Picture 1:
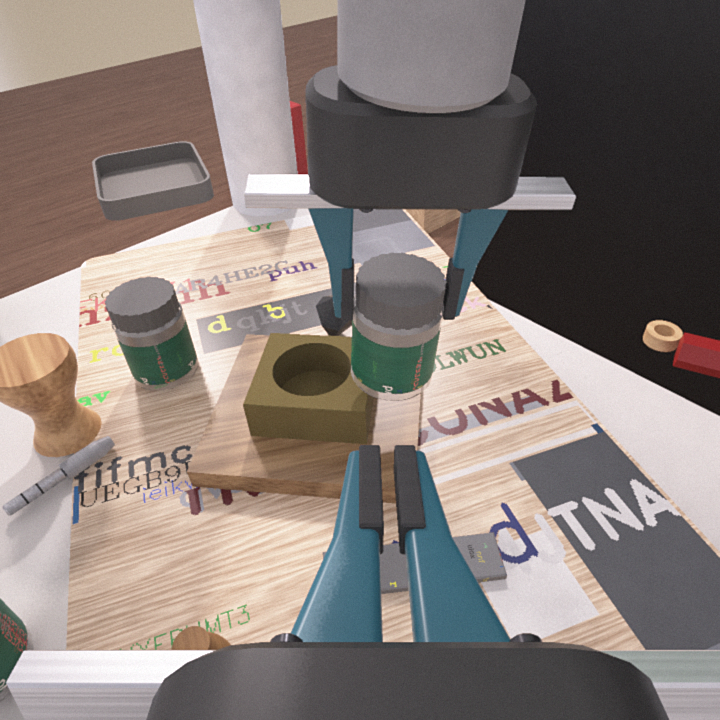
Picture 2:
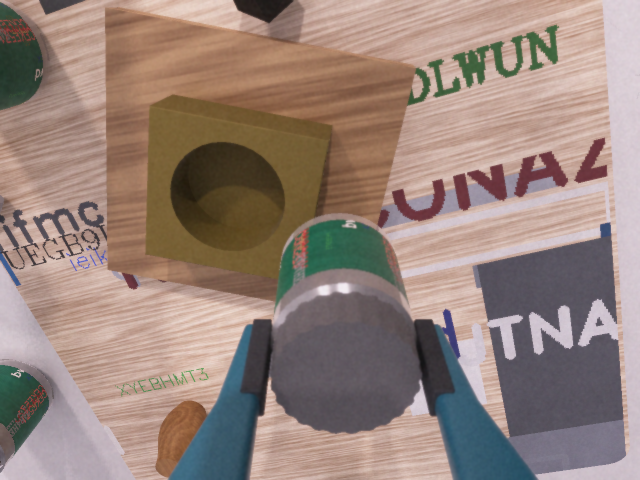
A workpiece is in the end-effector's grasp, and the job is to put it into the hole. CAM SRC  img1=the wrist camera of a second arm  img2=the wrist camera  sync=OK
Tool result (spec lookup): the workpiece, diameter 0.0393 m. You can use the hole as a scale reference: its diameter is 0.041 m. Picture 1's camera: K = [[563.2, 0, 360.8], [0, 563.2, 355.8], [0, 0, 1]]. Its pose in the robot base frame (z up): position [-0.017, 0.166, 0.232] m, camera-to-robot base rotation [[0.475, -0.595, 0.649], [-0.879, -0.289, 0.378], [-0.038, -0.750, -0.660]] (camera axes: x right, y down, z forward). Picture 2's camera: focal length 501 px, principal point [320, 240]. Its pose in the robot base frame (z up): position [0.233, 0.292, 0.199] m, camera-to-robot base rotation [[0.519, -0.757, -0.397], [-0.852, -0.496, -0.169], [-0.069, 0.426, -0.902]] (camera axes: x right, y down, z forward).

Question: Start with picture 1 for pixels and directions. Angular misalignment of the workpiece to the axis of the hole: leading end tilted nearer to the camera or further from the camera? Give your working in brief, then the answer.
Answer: If it were straight, the workpiece would be seen about 47° from end-on
It's seen about 44° from end-on
Its tail end leans 47 - 44 = 3° nearer to the camera, so its leading end points further from the camera
Answer: Further
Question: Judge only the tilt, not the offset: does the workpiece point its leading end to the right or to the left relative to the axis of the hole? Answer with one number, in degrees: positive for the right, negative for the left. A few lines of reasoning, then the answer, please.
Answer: Leading end at [391, 372]
50 mm back along its center line: [399, 291]
If it were straight, that would be at [391, 287]
The difference has a component of 8.1 px to the right
At about 2.35 px/mm, that's 8.1 / 2.35 = 3.4 mm
Its tail end leans asin(3.4 / 50) = 4° that way, so its leading end points to the left
Answer: -4
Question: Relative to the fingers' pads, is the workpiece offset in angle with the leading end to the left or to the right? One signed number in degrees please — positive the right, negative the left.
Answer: 0
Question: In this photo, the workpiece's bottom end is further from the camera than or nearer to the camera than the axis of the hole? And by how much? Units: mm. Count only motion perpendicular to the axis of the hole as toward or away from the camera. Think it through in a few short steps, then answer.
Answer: Picture 1: leading end at [391, 372], hole at [311, 368]
Picture 2: leading end at [338, 262], hole at [227, 199]
Let g be the gap along the axis, d the offset away from picture 1's camera, and s the offset to the right in picture 1
s ≈ 39.6 mm
In picture 1 it looks -7.3 mm out along the axis: 0.74 g + 0.67 d - 0.06 s = -7.3
In picture 2 it looks -3.0 mm out along the axis: 0.42 g - 0.74 d - 0.53 s = -3.0
Solving: g = 10.1 mm, d = -18.6 mm
Answer: 18.6 mm nearer
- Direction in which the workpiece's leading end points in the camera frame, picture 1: [-0.03, 0.71, 0.70]
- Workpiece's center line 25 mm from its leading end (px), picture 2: [341, 305]
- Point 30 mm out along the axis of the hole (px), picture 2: [203, 234]
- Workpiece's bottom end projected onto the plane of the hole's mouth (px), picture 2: [339, 249]
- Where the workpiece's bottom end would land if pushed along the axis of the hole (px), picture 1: [391, 387]
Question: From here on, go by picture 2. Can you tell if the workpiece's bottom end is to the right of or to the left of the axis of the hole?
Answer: Right
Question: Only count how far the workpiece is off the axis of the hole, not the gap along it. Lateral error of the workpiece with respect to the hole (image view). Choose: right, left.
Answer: Right
